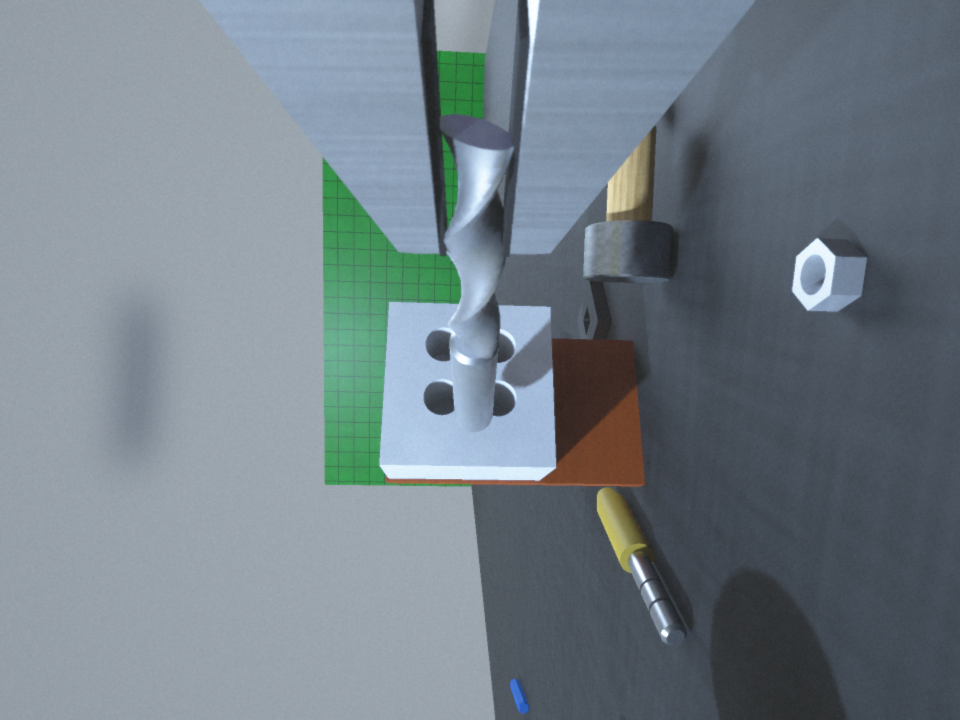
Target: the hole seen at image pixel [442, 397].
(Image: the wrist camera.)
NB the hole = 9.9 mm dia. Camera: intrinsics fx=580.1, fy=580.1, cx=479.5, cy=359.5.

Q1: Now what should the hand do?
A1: Swing the grasped bit's tail end 3° right and 7° down in the image, pivoting on its leading end. Move the grasped bit 8.2 mm left and 6.1 mm up in the image. Then push it straight in.

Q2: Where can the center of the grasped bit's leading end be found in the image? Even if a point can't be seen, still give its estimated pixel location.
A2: (473, 415)

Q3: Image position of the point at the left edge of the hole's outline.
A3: (423, 396)

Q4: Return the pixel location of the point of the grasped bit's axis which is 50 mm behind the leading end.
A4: (474, 318)

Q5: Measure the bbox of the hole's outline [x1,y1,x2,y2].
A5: [423, 379, 460, 415]

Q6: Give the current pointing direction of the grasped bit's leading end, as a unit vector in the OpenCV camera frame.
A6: [-0.01, 0.43, 0.90]

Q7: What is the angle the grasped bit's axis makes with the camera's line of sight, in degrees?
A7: 20°

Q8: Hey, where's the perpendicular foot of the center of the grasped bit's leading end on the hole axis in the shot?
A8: (442, 391)

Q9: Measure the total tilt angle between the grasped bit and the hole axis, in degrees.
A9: 8°

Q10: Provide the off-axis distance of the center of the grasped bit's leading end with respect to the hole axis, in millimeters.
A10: 10.2 mm
